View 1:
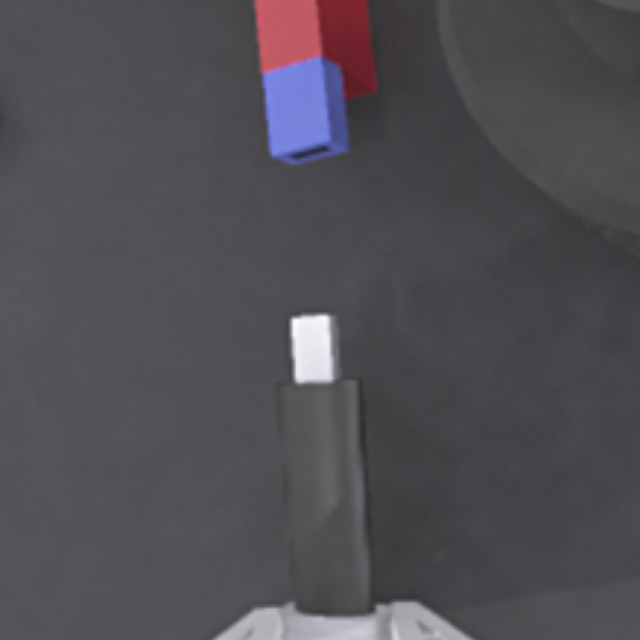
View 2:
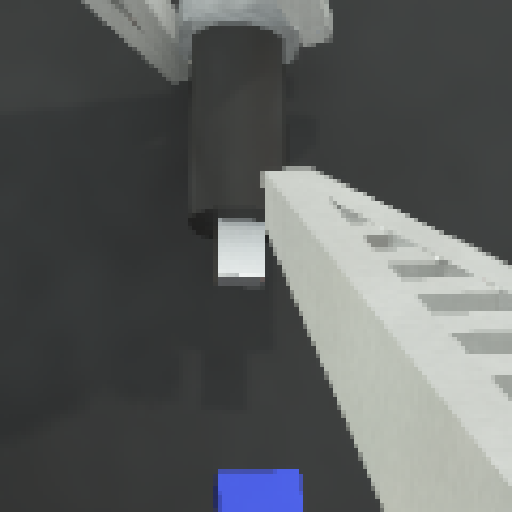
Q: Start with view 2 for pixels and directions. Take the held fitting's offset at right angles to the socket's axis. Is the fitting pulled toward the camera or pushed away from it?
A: pulled
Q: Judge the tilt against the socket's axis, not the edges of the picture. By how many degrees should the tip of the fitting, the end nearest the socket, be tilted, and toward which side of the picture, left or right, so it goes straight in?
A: 4° to the right
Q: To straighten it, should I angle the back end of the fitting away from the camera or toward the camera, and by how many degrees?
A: Toward the camera, 6 degrees
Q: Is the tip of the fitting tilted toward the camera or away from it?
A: toward
